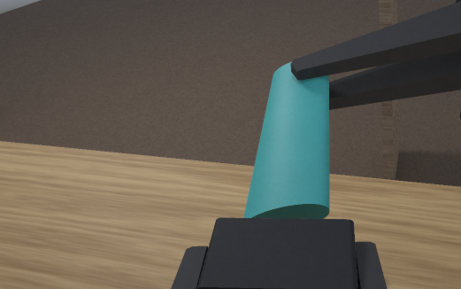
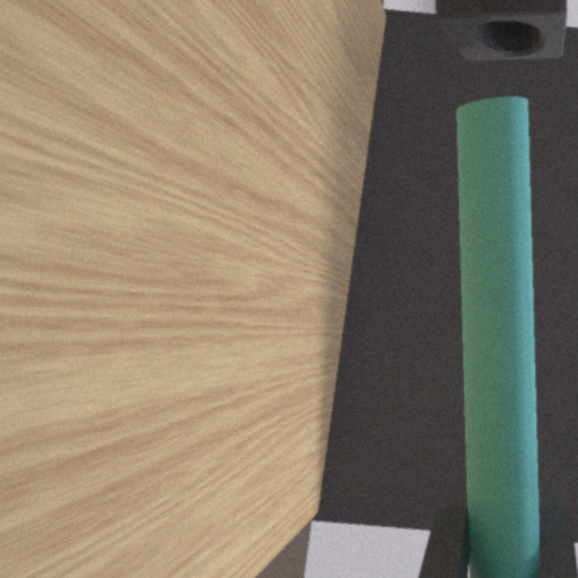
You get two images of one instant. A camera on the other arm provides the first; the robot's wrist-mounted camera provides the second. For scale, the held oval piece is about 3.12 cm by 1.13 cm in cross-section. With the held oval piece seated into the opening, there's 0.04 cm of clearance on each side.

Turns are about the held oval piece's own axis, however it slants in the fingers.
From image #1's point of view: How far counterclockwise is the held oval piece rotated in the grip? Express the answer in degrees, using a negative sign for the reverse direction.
19

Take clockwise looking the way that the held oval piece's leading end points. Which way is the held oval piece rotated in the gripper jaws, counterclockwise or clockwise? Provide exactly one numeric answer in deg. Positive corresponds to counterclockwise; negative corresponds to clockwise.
-19

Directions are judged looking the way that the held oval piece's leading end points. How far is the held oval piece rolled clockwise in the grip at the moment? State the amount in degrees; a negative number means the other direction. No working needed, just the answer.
19
